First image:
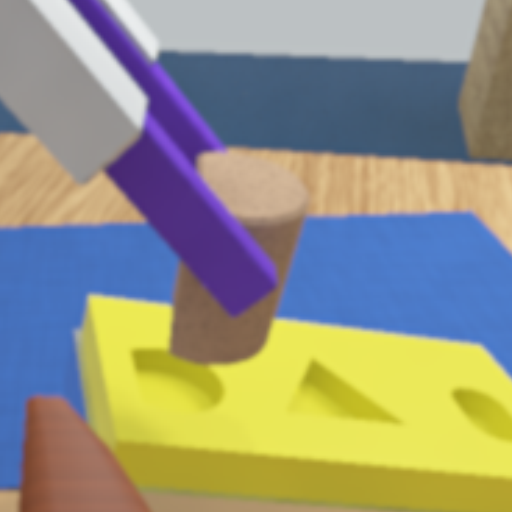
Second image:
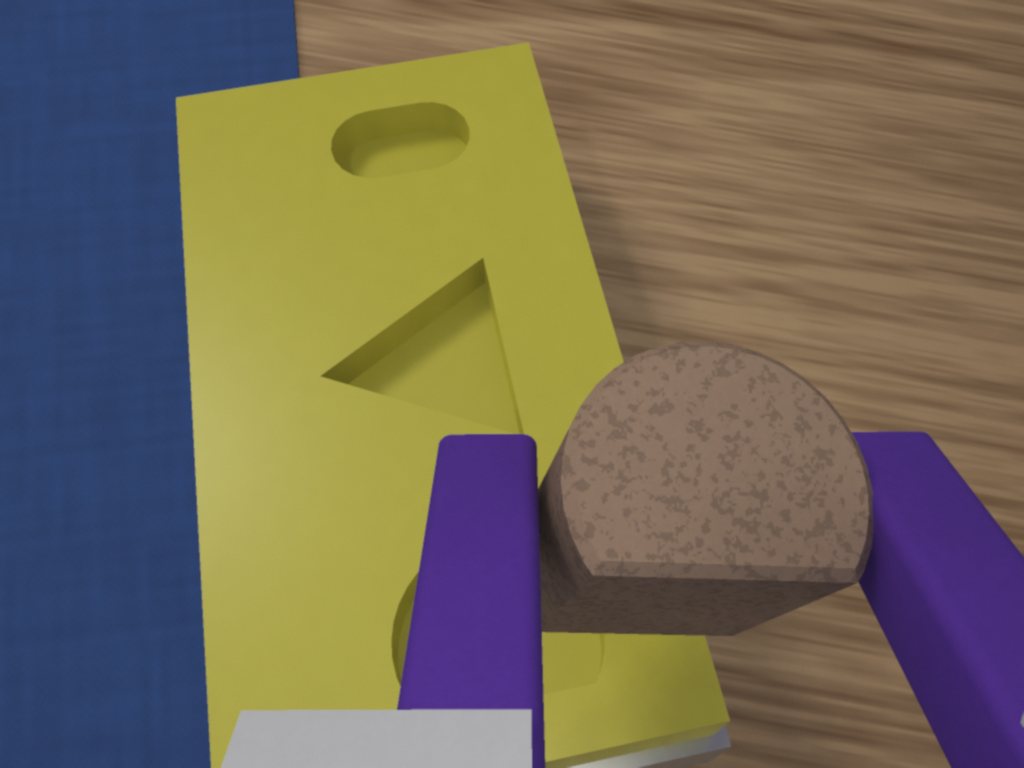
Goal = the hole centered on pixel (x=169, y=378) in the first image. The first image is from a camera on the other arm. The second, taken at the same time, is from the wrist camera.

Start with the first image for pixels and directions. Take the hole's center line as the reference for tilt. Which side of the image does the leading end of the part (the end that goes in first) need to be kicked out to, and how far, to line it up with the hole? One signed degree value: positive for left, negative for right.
4°
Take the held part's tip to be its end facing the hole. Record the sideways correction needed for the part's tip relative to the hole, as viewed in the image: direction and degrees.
Left, 4°
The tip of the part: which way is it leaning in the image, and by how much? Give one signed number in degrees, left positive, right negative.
-4°
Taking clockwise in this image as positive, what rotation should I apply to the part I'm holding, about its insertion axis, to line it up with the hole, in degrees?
-12°
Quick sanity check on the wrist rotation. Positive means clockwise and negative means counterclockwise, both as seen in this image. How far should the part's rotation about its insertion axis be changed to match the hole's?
-12°
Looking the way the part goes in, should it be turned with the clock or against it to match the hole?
Against it
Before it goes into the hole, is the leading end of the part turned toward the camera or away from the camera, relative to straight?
away
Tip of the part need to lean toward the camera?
Yes
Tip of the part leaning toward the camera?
No
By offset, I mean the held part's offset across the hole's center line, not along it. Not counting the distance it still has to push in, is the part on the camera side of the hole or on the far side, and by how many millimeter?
On the camera side, 18.7 mm.
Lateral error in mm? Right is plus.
5.7 mm
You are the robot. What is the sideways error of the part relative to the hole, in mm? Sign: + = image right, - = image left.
+5.7 mm
